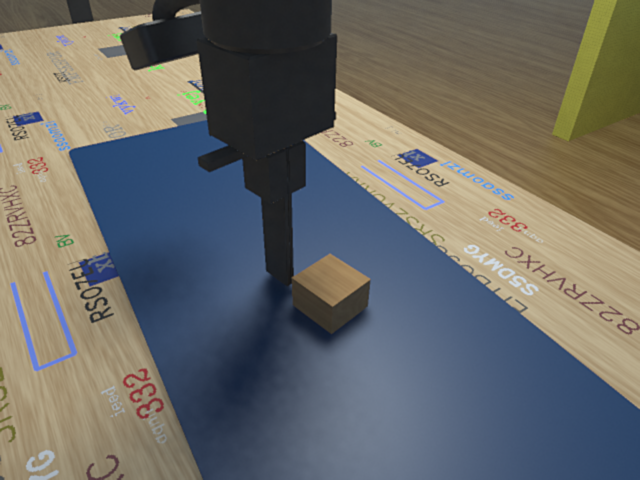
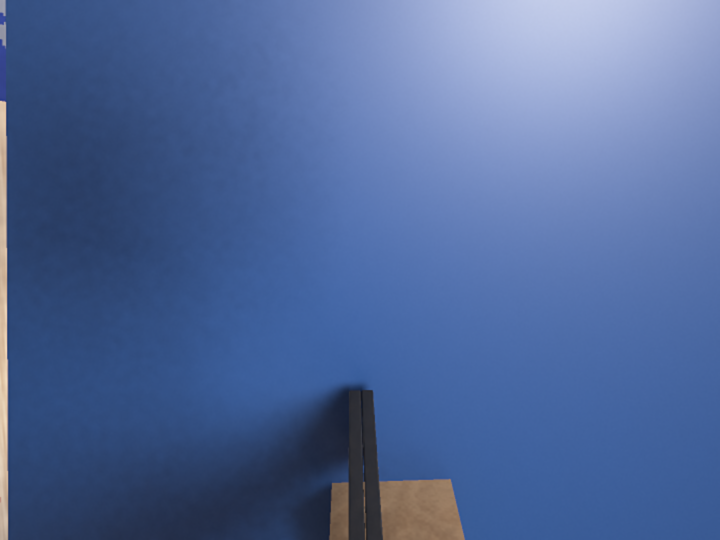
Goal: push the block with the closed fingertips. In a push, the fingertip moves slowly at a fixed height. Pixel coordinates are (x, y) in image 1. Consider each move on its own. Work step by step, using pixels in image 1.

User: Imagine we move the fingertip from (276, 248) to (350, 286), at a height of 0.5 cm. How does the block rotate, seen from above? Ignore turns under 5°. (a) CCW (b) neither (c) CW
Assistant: Center of mass: (330, 292)
Looking along the push, its line passes 1.9 cm left of the center of mass.
Pushing on the left turns it clockwise.
Answer: c

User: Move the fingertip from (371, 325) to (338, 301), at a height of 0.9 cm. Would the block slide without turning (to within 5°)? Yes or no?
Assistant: Center of mass: (330, 292)
The line of the push goes through the center of mass.
That leaves almost no lever to turn it.
Answer: Yes

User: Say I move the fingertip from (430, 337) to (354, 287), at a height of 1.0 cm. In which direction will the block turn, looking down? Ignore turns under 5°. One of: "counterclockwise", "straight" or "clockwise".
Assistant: Center of mass: (330, 292)
Looking along the push, its line passes 1.6 cm right of the center of mass.
Pushing on the right turns it counterclockwise.
Answer: counterclockwise

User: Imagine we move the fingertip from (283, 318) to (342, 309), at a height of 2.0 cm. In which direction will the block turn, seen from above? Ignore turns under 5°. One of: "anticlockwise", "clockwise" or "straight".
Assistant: Center of mass: (330, 292)
Looking along the push, its line passes 2.4 cm right of the center of mass.
Pushing on the right turns it counterclockwise.
Answer: anticlockwise

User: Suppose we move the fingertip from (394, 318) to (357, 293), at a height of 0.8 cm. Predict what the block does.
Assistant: Center of mass: (330, 292)
Looking along the push, its line passes 1.5 cm right of the center of mass.
Pushing on the right turns it counterclockwise.
Answer: It slides, and turns counterclockwise by about 30° (seen from above).
